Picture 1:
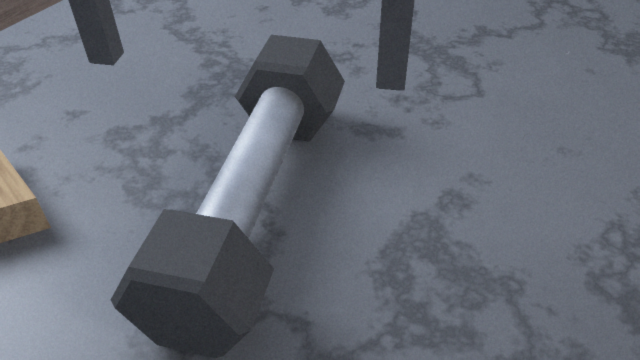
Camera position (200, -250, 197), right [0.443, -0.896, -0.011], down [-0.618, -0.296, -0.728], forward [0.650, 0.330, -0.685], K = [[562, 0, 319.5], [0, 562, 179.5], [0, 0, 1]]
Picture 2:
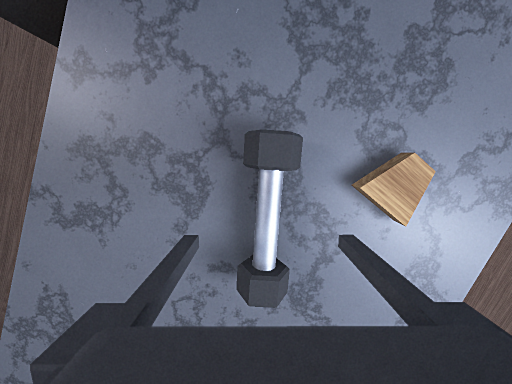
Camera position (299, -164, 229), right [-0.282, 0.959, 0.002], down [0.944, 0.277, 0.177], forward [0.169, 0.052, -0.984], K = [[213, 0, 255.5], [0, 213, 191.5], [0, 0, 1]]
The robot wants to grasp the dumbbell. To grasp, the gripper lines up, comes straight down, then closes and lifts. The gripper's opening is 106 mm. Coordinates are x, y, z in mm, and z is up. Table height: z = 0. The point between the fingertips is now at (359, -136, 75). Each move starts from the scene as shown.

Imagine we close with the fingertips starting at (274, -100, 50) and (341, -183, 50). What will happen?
The fingers miss it, and close on air.

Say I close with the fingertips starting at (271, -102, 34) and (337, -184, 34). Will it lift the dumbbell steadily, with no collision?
No
